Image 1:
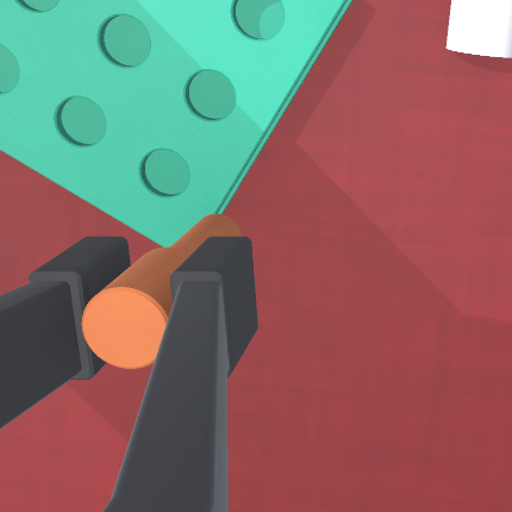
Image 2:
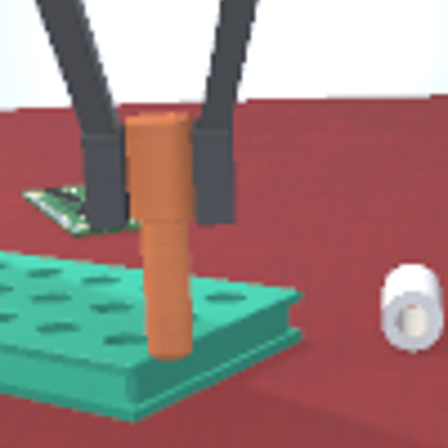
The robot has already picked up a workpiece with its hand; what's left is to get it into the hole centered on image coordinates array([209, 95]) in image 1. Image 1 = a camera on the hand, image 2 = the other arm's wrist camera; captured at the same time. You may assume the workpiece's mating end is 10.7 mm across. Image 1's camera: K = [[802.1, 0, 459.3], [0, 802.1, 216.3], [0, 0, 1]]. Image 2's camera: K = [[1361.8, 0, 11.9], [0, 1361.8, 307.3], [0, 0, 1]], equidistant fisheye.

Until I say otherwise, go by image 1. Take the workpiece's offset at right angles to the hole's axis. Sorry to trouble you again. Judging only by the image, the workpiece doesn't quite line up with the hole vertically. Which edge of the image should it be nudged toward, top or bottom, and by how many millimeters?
Top, 32 mm
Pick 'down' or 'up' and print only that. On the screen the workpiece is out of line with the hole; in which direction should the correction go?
up
